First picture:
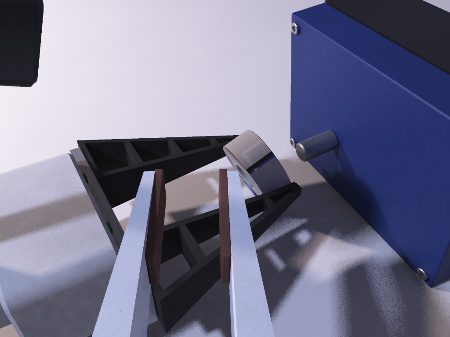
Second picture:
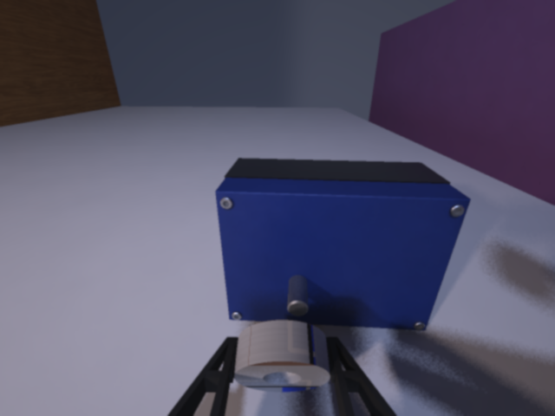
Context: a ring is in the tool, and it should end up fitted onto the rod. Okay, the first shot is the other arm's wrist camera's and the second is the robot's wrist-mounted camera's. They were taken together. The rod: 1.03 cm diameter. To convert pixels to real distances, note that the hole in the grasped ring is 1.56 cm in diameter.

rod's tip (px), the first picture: (300, 152)
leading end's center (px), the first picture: (268, 160)
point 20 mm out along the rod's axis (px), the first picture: (266, 167)
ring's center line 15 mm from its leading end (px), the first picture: (245, 177)
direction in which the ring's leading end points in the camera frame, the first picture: [0.81, -0.58, 0.11]
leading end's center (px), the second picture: (282, 339)
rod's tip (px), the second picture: (297, 309)
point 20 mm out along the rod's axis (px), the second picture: (297, 346)
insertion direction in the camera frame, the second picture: [0.06, -0.43, 0.90]
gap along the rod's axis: 14.7 mm
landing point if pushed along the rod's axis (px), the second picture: (283, 313)
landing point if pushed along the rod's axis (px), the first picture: (292, 150)
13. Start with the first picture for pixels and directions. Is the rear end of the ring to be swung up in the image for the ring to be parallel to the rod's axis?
yes
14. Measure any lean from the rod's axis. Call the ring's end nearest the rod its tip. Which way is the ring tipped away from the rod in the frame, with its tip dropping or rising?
rising
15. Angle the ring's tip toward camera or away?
away
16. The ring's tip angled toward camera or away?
toward
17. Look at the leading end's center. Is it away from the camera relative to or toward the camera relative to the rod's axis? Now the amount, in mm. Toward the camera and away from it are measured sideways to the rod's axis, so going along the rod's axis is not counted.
away, 7.0 mm
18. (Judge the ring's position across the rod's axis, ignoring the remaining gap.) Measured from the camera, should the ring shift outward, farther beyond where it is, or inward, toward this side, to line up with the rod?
Inward
